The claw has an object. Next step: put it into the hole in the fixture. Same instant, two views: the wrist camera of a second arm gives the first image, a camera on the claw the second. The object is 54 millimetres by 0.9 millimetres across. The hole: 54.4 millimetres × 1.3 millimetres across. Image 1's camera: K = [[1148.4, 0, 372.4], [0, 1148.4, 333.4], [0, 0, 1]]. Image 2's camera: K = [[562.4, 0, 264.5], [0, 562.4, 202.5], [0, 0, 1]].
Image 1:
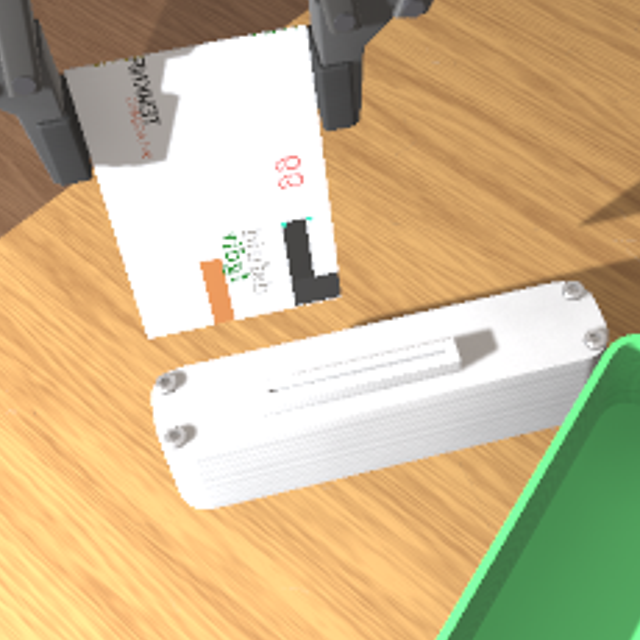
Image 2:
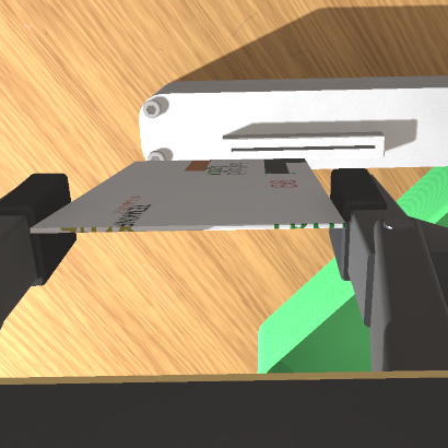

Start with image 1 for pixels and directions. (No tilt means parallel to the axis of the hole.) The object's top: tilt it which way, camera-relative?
Toward the camera.

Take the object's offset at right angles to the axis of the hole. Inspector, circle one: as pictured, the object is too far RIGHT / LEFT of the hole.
Left
